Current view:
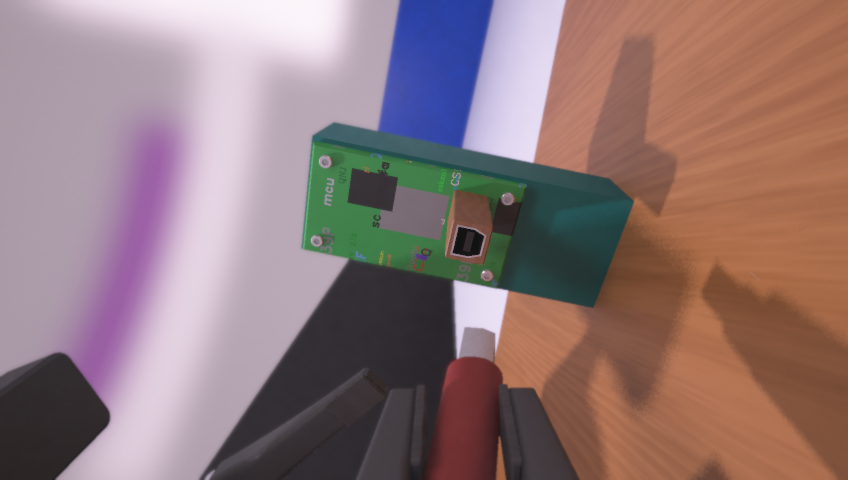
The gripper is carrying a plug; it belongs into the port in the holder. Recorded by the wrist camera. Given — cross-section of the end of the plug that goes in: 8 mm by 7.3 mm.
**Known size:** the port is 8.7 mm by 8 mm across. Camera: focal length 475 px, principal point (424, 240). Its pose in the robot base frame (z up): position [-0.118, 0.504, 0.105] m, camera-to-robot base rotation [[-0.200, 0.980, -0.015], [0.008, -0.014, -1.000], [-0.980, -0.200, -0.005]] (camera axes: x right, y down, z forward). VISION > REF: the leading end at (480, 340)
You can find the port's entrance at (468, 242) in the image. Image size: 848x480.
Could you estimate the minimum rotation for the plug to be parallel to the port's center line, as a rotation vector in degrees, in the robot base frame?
[-6, 2, 6]
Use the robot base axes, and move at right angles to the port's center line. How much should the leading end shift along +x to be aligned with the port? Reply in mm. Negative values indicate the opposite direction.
-9.4
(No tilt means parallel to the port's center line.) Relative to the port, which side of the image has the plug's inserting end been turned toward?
Right
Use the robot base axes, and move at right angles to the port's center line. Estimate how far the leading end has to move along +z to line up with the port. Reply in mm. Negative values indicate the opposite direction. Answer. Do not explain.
4.7
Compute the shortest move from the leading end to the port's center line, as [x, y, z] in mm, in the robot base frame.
[-9.4, 4.1, 4.7]
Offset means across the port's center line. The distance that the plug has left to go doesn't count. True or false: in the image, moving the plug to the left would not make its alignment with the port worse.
True
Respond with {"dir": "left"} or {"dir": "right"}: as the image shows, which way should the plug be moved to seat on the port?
{"dir": "left"}
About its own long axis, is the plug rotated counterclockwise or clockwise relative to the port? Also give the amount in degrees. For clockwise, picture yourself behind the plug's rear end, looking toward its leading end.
Counterclockwise, 13°
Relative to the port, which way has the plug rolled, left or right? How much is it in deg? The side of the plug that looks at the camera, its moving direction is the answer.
Left, 13°
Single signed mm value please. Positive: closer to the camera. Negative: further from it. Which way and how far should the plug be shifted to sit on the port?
11.1
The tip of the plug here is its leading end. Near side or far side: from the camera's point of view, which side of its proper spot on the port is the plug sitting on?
Far side
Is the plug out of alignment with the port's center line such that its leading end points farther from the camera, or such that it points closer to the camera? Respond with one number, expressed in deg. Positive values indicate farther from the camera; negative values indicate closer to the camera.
-4
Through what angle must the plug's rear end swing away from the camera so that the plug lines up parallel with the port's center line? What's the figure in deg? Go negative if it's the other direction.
-4
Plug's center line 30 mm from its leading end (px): (464, 444)
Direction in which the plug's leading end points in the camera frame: [0.20, -0.45, 0.87]
